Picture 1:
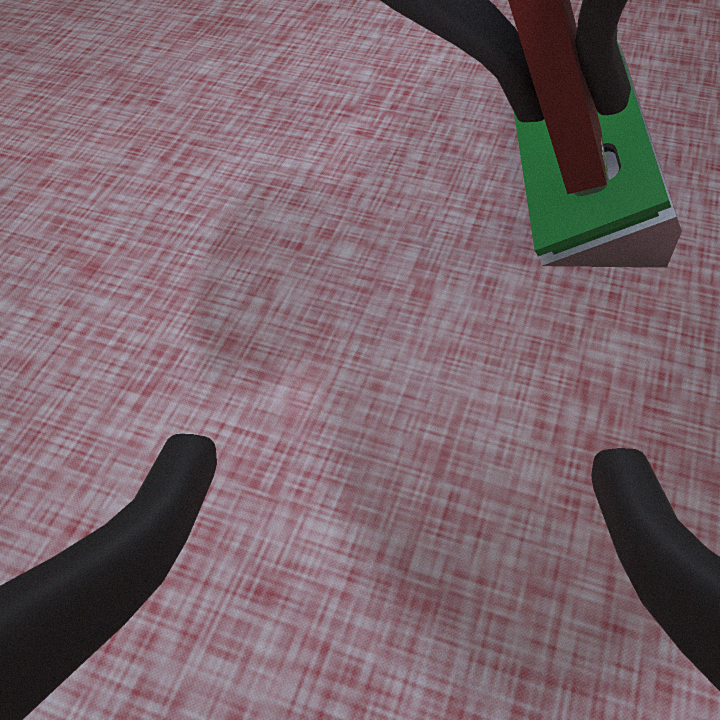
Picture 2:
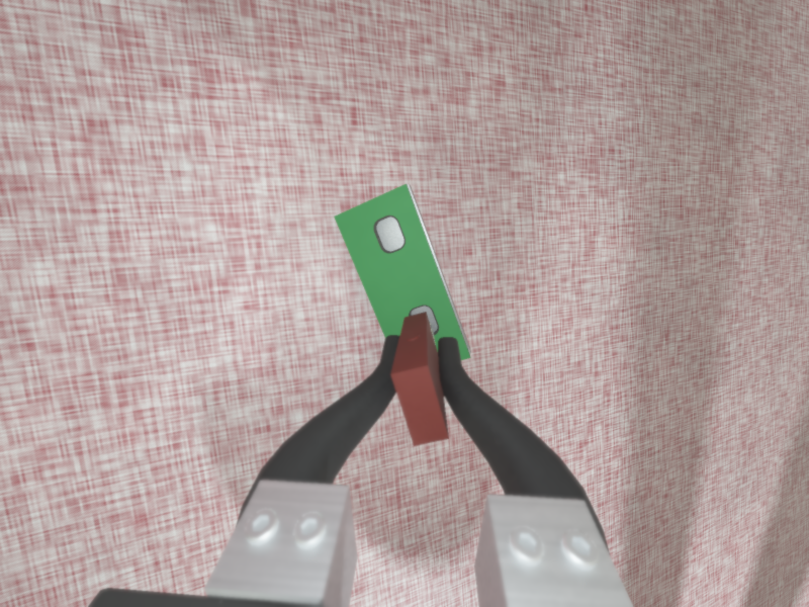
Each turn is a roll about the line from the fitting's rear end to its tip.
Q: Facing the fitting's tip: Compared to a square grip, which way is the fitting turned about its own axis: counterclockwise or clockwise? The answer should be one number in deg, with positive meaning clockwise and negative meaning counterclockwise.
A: 17

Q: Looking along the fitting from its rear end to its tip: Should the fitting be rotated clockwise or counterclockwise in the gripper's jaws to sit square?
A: Clockwise

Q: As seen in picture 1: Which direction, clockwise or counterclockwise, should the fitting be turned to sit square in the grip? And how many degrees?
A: 17° clockwise

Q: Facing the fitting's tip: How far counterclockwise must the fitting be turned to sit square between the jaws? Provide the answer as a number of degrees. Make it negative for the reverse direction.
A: 17
